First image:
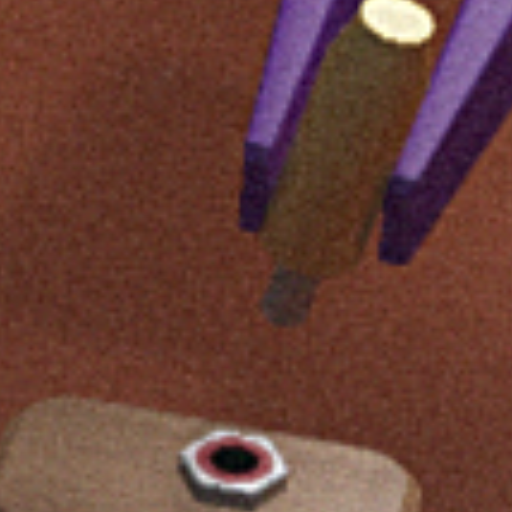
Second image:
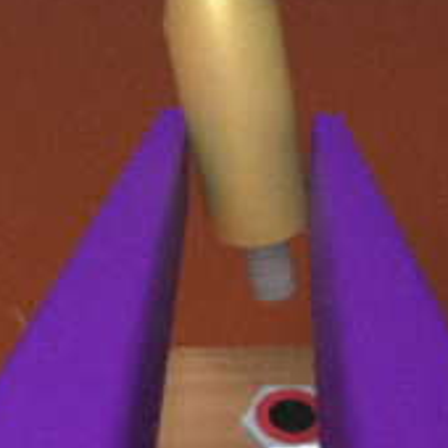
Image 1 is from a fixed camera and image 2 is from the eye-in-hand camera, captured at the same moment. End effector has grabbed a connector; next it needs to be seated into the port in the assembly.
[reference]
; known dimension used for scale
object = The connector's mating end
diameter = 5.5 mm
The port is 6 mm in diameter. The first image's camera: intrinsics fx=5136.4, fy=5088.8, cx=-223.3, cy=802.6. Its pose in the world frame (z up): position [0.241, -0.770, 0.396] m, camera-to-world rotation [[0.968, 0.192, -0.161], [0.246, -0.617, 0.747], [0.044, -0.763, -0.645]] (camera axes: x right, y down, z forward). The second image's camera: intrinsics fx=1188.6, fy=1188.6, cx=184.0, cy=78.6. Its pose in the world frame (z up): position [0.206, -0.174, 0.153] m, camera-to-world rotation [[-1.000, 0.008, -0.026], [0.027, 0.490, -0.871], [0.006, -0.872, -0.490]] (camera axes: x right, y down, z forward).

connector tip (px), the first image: [281, 316]
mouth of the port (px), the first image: [234, 460]
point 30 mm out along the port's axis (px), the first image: [261, 248]
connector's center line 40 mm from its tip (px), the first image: [388, 42]
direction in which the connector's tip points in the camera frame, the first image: [-0.22, 0.69, 0.69]
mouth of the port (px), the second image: [292, 415]
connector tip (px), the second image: [275, 291]
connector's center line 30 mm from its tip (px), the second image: [230, 68]
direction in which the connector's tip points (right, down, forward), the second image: [0.19, 0.87, 0.45]
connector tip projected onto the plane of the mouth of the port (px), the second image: [267, 420]
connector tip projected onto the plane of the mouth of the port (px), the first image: [262, 461]

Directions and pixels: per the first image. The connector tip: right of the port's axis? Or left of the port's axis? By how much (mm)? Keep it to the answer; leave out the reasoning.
right, 3.2 mm

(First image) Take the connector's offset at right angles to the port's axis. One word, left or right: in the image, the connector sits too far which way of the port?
right

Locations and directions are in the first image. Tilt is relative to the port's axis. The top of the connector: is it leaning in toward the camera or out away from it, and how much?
In toward the camera, 3 degrees

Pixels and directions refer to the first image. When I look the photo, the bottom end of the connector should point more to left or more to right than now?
right

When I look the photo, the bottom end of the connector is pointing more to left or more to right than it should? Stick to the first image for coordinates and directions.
left

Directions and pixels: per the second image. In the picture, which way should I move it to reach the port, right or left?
right

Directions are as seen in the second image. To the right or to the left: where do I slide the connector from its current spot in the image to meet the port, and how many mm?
To the right, 3.0 mm
